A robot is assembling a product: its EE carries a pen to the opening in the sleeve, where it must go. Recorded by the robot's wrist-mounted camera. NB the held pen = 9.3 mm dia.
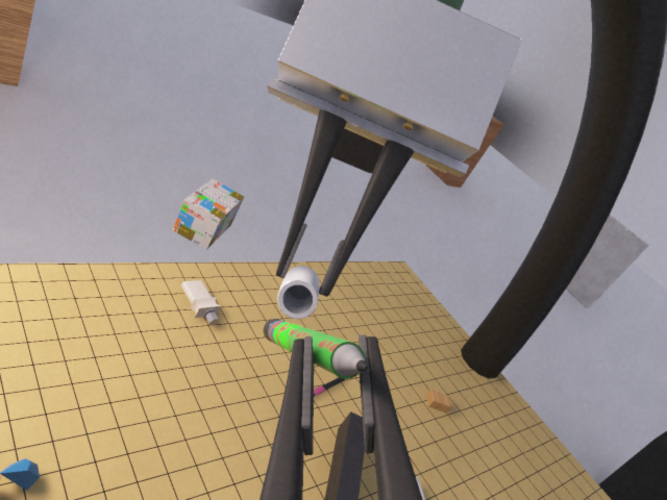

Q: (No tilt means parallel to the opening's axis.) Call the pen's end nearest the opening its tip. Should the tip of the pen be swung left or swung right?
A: It should be swung right.
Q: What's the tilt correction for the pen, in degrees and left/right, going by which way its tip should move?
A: 18° right
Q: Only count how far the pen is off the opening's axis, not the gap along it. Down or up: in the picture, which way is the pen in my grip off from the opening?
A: down
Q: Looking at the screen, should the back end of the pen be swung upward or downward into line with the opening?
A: downward
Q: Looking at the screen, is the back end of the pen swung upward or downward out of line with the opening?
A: upward
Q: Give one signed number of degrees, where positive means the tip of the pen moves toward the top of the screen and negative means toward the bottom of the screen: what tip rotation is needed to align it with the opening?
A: 11
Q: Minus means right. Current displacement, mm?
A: 8.0 mm
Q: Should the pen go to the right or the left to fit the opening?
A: It should go to the right.
